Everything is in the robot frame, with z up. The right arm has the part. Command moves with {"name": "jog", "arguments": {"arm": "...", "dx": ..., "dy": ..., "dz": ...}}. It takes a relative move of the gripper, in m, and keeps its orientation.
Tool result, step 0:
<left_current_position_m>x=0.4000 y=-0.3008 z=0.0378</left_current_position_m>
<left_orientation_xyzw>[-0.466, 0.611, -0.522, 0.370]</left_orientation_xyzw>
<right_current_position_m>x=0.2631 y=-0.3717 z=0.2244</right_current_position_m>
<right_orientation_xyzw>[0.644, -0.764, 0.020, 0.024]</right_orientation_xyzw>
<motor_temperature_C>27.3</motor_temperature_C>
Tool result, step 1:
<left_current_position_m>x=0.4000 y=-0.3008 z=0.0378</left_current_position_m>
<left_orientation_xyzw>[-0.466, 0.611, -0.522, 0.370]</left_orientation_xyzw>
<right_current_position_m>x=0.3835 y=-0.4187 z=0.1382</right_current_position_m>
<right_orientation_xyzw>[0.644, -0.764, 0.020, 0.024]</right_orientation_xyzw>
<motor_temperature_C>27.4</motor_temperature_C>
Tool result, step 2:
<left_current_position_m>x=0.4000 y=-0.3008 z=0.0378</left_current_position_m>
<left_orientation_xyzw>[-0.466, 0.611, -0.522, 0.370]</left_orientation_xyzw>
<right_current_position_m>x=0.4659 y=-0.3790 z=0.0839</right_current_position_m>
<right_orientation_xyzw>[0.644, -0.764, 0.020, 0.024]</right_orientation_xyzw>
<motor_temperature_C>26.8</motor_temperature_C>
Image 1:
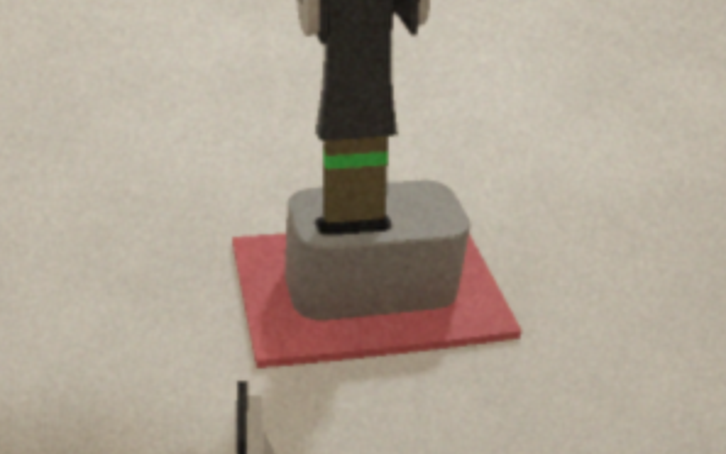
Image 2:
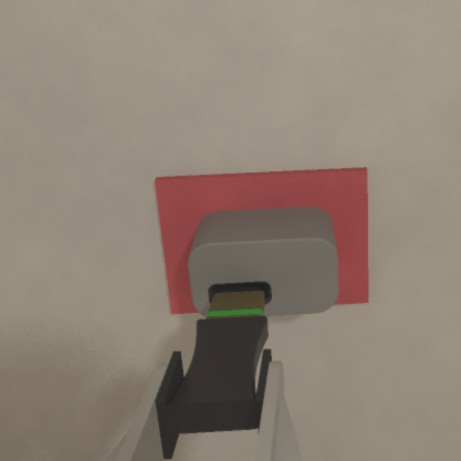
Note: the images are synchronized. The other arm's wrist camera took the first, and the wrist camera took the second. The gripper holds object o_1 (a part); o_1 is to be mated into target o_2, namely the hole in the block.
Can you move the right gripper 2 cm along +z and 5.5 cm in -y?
{"name": "jog", "arguments": {"arm": "right", "dx": 0.0000, "dy": -0.0550, "dz": 0.0200}}
